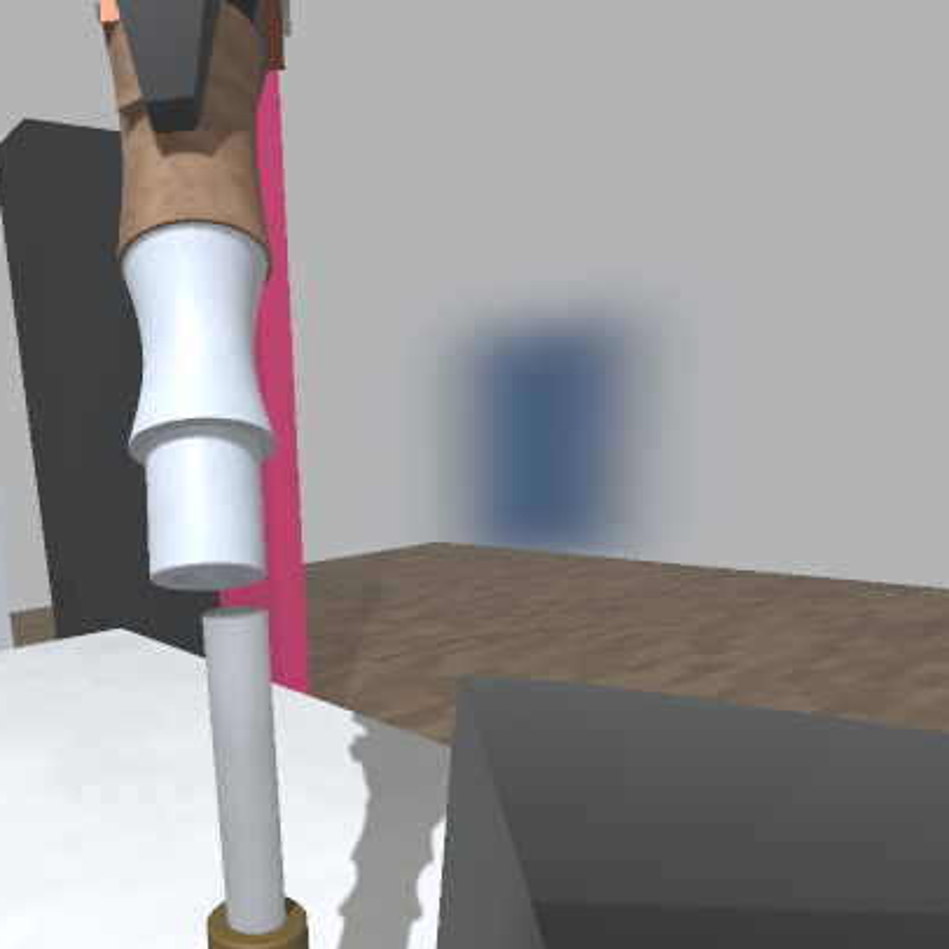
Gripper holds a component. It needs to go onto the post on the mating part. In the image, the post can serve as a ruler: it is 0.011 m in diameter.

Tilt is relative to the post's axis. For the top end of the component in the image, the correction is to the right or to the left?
left
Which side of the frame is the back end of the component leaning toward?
Right
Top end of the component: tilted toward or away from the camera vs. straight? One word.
away
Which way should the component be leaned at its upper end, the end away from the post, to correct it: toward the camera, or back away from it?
Toward the camera
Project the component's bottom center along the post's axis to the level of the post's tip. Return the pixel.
(211, 613)
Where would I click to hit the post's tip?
(234, 612)
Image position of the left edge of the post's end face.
(202, 614)
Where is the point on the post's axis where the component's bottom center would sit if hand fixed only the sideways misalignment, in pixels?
(231, 577)
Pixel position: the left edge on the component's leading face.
(150, 580)
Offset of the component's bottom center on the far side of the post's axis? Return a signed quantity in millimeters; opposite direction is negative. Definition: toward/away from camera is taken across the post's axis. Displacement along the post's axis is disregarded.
0.4
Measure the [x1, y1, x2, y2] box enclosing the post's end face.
[202, 605, 266, 619]
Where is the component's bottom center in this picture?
(208, 578)
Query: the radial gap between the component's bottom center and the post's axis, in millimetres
4.0 mm
